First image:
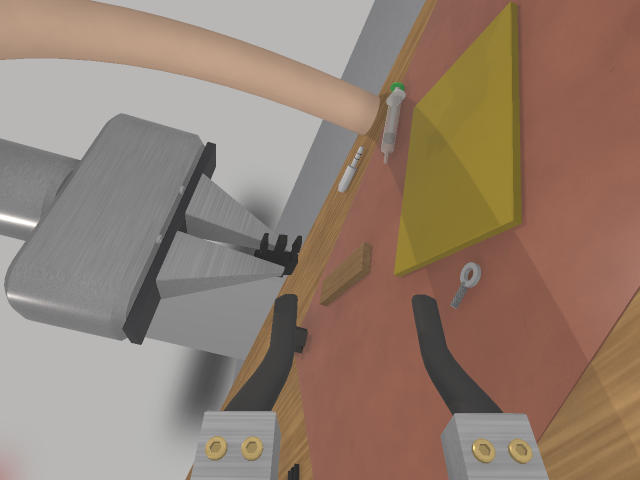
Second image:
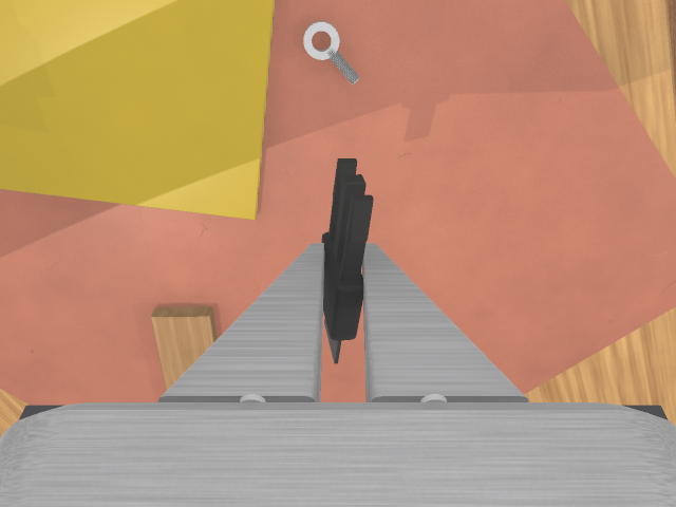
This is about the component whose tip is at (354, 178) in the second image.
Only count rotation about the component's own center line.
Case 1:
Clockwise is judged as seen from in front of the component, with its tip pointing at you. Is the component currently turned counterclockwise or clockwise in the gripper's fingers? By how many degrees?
Counterclockwise, 12.0°
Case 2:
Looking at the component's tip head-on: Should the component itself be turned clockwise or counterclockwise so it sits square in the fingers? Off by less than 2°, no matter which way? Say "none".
Clockwise
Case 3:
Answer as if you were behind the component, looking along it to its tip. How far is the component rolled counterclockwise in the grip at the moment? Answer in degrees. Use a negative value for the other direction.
-12.0
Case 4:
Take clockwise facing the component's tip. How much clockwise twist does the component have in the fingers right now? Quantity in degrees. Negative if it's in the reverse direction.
-12.0
